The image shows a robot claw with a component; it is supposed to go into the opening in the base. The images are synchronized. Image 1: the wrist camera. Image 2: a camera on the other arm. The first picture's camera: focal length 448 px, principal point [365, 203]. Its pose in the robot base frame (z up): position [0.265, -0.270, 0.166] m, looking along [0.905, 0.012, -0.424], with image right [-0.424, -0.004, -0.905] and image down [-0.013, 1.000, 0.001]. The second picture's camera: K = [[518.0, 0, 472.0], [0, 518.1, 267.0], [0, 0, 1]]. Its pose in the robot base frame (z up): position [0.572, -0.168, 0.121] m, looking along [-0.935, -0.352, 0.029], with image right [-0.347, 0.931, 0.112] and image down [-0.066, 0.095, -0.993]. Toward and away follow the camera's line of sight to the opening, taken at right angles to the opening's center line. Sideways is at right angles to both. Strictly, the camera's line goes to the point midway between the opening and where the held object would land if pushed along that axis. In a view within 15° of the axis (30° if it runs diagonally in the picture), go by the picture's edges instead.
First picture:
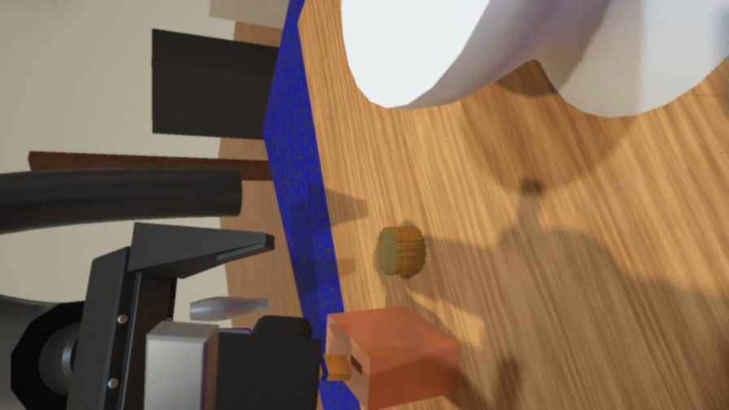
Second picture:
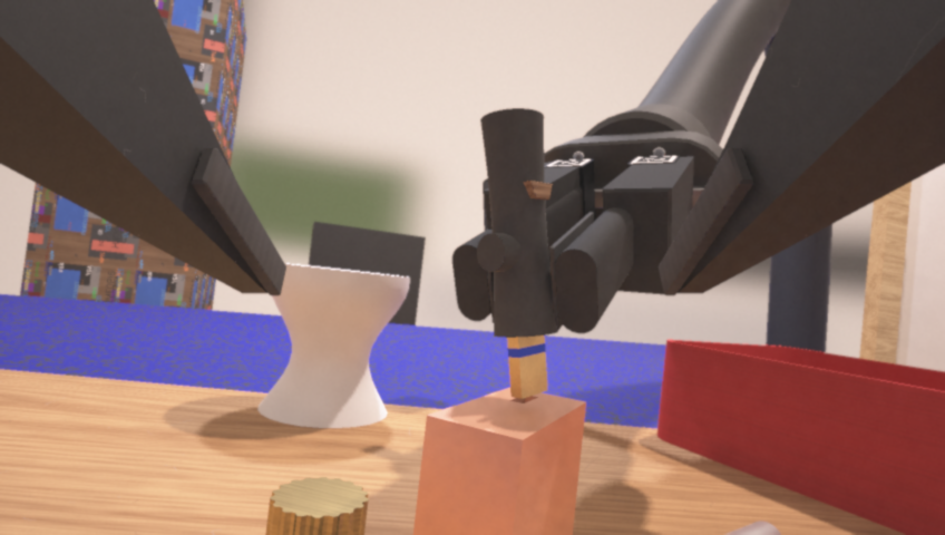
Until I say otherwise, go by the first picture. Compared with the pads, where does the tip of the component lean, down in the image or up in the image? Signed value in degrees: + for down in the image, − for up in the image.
7
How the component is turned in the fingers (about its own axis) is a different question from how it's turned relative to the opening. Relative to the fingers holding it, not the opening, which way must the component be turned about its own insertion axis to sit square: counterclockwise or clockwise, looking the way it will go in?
Counterclockwise
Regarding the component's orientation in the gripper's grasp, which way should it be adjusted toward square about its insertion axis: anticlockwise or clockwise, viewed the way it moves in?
Anticlockwise
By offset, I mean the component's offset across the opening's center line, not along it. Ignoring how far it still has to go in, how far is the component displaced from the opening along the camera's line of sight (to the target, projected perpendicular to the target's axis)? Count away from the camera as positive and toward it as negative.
+4.1 mm
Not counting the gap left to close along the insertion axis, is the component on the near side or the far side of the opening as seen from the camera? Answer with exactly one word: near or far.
far
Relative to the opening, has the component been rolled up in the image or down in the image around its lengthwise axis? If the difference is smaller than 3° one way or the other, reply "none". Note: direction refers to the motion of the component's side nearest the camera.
down
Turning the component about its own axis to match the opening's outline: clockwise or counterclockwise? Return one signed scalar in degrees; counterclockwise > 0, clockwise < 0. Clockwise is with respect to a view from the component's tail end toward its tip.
17
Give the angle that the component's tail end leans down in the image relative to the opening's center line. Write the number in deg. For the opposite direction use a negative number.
-10
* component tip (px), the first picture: [347, 367]
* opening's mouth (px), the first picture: [356, 364]
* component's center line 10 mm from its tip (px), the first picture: [325, 366]
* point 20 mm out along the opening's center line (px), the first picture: [310, 372]
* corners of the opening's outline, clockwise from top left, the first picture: [351, 353], [362, 366], [361, 375], [350, 363]
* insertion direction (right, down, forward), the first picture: [0.91, 0.00, 0.42]
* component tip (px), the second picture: [529, 393]
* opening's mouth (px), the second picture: [524, 398]
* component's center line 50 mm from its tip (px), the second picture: [517, 204]
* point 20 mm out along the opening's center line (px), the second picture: [532, 324]
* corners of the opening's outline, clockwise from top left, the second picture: [509, 400], [525, 394], [538, 397], [523, 403]
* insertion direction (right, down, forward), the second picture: [-0.11, 0.99, -0.03]
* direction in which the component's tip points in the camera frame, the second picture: [0.06, 1.00, -0.03]
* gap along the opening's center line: 2.3 mm
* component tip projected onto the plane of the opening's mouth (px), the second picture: [528, 402]
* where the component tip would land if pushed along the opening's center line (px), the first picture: [352, 366]
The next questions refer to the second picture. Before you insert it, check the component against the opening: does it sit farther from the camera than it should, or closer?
Closer
